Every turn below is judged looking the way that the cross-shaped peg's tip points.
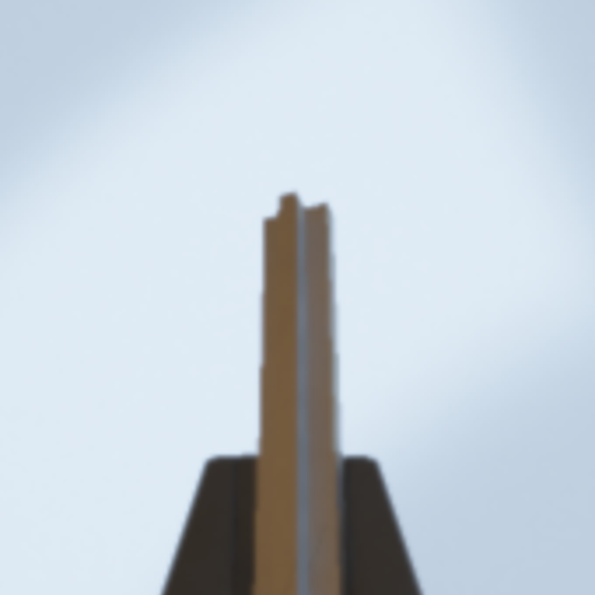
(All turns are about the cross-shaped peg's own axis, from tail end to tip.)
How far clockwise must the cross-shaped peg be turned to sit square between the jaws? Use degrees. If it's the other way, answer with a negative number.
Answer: 20

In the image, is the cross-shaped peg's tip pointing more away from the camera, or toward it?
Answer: Away

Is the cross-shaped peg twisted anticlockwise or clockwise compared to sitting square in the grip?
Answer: Anticlockwise
